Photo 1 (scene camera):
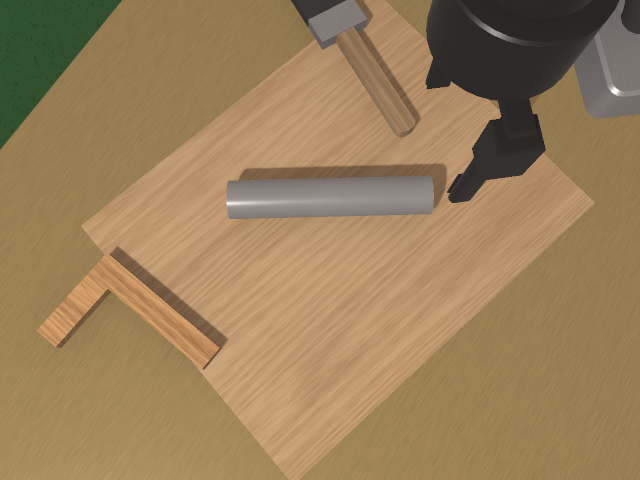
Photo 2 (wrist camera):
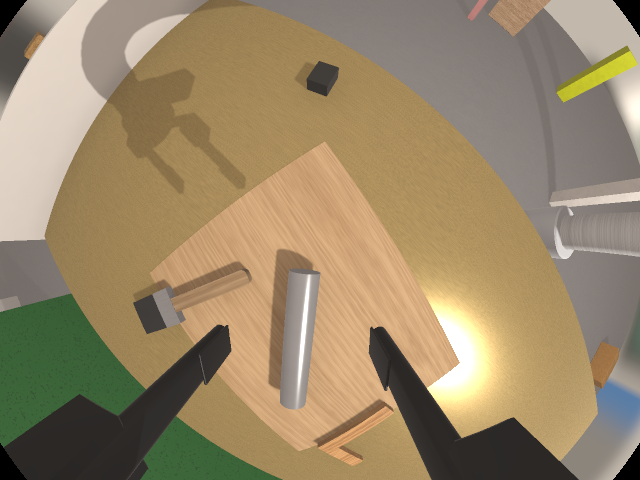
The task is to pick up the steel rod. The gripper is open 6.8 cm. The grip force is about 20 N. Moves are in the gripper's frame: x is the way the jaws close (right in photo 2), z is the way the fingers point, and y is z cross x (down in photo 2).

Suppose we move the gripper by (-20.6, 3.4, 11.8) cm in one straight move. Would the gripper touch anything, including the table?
No
